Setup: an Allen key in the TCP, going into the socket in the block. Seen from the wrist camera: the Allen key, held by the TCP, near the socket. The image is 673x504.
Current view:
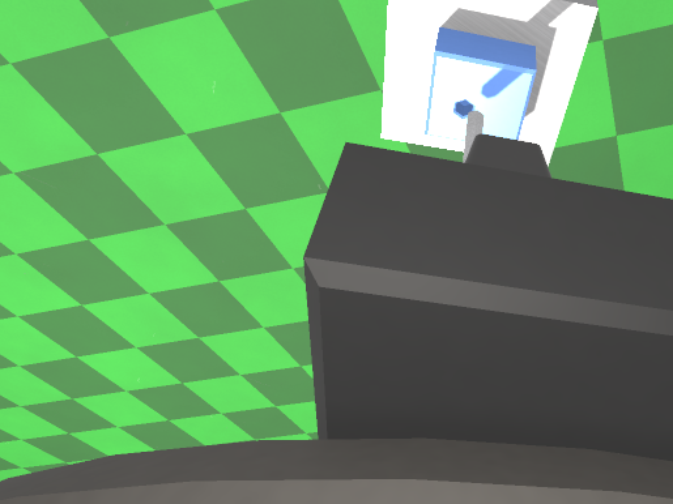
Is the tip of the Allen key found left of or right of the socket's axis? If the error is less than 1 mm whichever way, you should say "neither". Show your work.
Leading end at [475, 116], socket at [464, 109]
Gap along the axis ≈ 5.5 mm
Pushed straight in, it lands at [476, 101]
Its miss has a component of 11.9 px right
Scale that way ≈ 4.94 px/mm
Offset = 11.9 / 4.94 = 2.4 mm
So: right
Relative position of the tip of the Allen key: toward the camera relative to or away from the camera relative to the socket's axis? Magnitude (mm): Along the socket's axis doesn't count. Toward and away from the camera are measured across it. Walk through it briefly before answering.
Leading end at [475, 116], socket at [464, 109]
Gap along the axis ≈ 5.5 mm
Pushed straight in, it lands at [476, 101]
Its miss has a component of 9.5 px toward the camera
Scale that way ≈ 4.23 px/mm
Offset = 9.5 / 4.23 = 2.2 mm
So: toward, 2.2 mm
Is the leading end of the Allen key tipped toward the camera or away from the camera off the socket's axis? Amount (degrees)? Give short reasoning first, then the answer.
If it were straight, the Allen key would be seen about 34° from end-on
It's seen about 34° from end-on
Its back end leans 34 - 34 = 0°
So: 0°
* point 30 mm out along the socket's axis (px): [453, 208]
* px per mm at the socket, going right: 4.9
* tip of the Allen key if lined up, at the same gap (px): [462, 124]
